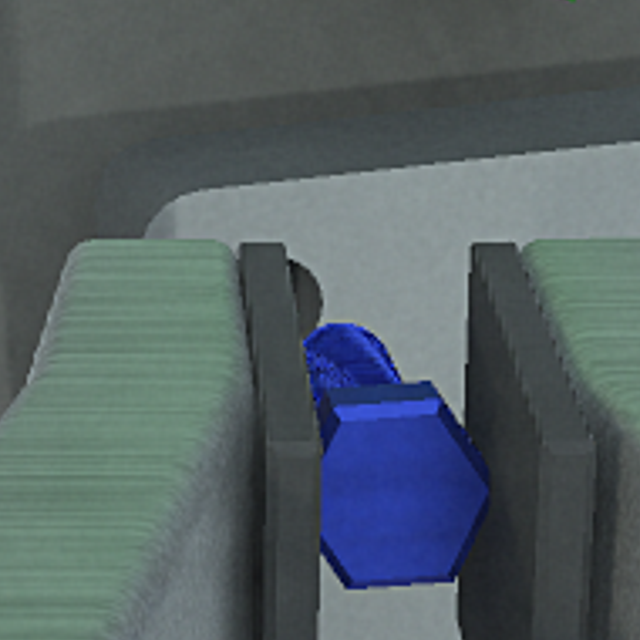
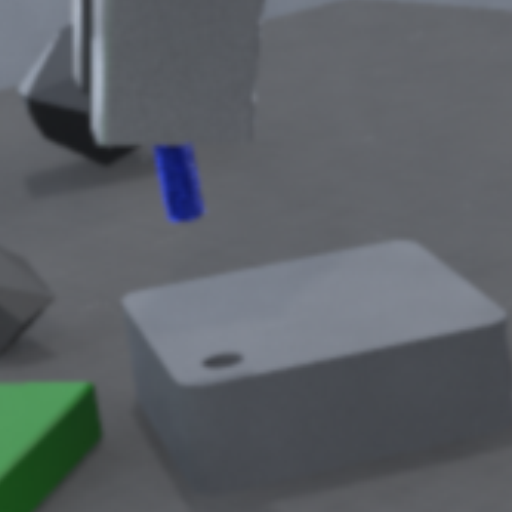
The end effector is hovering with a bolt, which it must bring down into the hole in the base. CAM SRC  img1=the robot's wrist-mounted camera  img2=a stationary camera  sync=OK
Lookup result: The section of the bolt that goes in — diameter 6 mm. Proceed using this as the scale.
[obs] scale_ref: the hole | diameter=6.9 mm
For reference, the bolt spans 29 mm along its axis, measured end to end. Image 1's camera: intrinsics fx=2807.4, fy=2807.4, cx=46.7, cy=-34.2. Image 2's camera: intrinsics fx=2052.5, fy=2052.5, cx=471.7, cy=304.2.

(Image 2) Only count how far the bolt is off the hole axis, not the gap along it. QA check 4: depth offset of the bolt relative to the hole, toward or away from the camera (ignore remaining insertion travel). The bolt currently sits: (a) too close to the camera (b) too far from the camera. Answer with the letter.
a
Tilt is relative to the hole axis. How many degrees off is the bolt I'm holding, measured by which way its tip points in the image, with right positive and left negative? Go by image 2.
2°
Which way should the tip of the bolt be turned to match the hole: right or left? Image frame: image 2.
Left
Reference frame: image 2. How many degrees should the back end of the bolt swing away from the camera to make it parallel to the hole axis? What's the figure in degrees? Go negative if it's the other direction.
9
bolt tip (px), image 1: x=341, y=369
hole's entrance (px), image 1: x=274, y=305
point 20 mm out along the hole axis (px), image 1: x=347, y=385
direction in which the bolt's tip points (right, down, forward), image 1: [0.01, -0.08, 1.00]
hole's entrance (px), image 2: x=222, y=360
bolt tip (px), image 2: x=186, y=214
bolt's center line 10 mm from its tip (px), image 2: x=174, y=155
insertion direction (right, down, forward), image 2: [0.10, 0.94, 0.32]
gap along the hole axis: 25.1 mm
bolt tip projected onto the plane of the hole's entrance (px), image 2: x=208, y=366
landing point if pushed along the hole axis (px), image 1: x=250, y=270
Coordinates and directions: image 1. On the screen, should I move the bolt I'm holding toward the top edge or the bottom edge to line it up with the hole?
bottom
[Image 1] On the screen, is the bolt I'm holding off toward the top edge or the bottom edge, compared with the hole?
top
